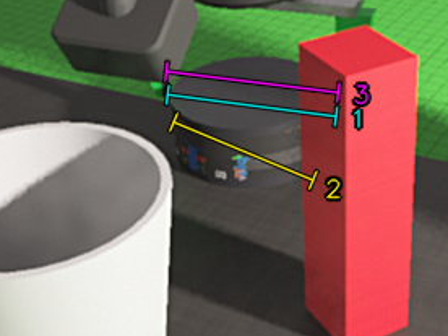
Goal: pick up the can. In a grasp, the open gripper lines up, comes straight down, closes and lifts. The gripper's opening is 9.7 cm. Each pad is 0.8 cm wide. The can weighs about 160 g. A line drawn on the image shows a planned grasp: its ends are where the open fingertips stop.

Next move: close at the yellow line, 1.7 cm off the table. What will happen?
A finger hits the can on the way in.
